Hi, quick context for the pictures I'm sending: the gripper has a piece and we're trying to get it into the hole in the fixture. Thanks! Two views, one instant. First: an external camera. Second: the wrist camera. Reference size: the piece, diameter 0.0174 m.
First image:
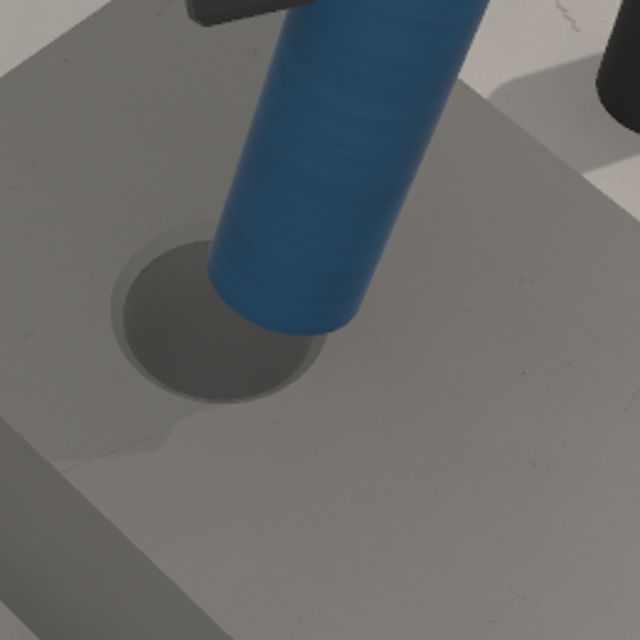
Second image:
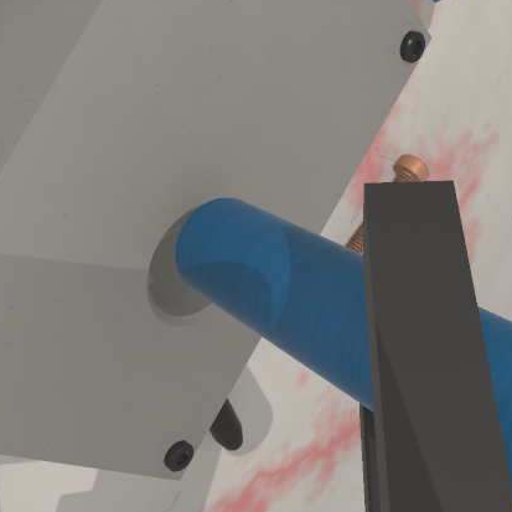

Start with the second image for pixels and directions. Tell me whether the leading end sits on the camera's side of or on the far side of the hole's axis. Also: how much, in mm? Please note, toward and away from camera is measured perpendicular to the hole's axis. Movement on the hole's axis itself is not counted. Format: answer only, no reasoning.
Camera's side, 5 mm
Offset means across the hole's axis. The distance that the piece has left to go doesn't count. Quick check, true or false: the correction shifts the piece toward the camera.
False
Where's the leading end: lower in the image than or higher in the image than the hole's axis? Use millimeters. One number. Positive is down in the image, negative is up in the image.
-4
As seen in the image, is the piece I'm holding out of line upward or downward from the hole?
upward
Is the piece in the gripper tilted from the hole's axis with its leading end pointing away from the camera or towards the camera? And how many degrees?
Away, 15°
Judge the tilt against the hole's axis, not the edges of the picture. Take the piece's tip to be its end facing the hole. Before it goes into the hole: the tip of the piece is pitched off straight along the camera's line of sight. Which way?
Away from the lens
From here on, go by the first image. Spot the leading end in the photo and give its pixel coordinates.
(285, 277)
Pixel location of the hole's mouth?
(219, 310)
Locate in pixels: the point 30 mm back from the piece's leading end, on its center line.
(371, 46)
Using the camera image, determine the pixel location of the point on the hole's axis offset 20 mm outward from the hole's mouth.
(232, 194)
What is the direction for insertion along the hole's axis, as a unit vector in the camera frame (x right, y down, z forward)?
[-0.02, 0.42, 0.91]
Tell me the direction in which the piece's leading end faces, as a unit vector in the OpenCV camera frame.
[-0.20, 0.56, 0.80]
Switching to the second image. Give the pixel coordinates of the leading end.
(221, 247)
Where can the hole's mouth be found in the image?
(202, 265)
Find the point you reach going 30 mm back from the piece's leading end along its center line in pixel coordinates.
(326, 305)
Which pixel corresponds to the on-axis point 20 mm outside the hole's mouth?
(281, 312)
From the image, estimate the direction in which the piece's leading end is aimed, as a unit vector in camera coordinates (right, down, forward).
[-0.59, -0.30, 0.75]
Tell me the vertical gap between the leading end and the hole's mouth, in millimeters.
6 mm
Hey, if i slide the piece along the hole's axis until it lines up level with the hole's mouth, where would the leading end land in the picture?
(198, 234)
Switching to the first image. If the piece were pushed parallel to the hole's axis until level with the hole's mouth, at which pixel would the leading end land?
(280, 310)
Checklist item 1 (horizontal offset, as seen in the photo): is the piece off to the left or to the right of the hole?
Right
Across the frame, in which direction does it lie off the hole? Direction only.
right
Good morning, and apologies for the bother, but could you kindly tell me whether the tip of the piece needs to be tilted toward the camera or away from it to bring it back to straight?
Away
